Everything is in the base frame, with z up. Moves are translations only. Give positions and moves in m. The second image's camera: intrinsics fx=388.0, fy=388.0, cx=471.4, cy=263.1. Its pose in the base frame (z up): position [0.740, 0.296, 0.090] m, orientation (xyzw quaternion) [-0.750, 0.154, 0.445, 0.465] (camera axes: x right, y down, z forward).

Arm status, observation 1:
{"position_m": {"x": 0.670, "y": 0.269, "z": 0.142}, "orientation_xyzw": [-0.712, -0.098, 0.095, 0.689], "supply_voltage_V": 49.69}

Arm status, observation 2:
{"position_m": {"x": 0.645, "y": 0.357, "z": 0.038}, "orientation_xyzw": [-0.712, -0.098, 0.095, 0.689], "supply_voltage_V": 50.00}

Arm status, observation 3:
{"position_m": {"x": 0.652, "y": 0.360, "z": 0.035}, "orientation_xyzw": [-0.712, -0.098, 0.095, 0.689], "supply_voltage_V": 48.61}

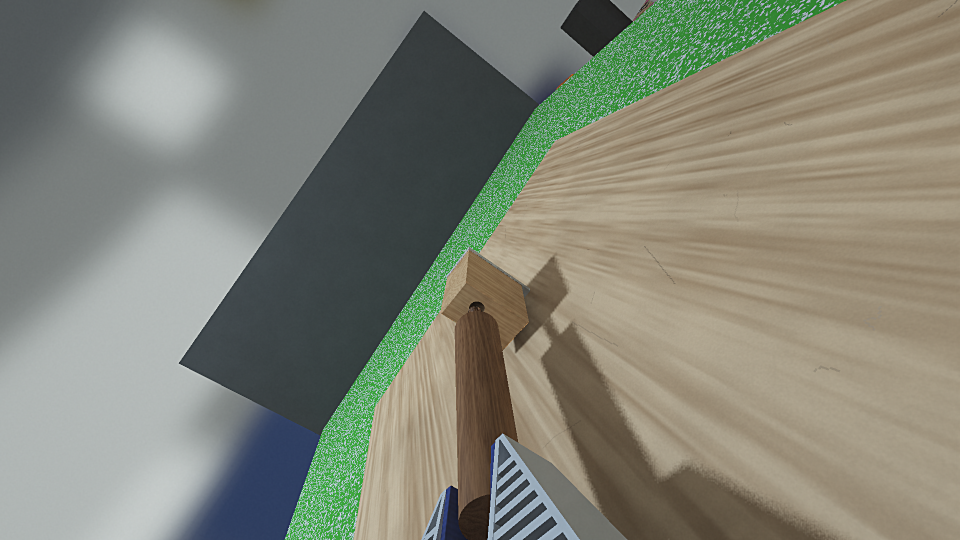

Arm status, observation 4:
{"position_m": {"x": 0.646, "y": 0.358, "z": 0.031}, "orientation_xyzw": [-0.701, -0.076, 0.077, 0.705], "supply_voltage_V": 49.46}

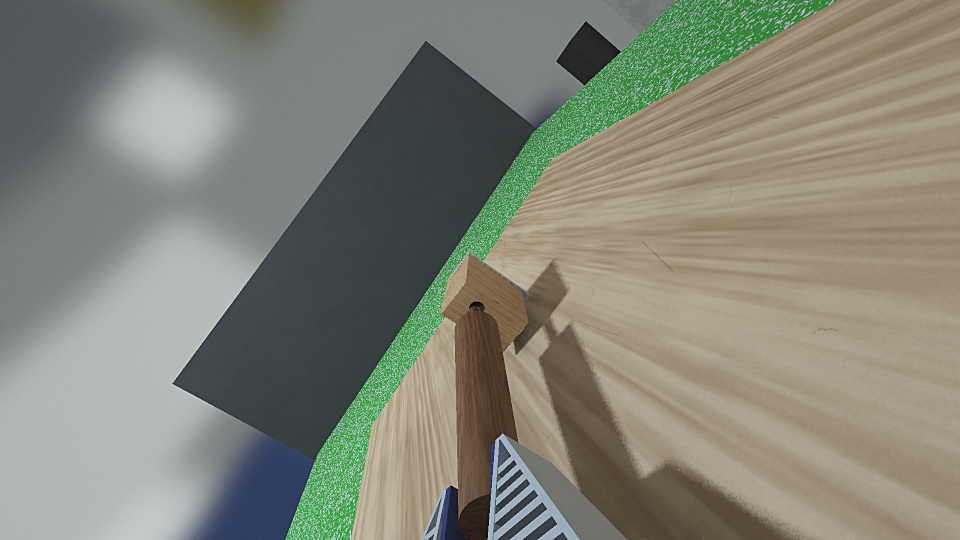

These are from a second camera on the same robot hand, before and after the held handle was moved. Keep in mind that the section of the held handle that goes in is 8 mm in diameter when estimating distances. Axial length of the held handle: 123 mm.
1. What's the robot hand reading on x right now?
0.646 m
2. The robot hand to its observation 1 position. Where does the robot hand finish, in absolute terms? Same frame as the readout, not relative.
{"x": 0.670, "y": 0.269, "z": 0.142}
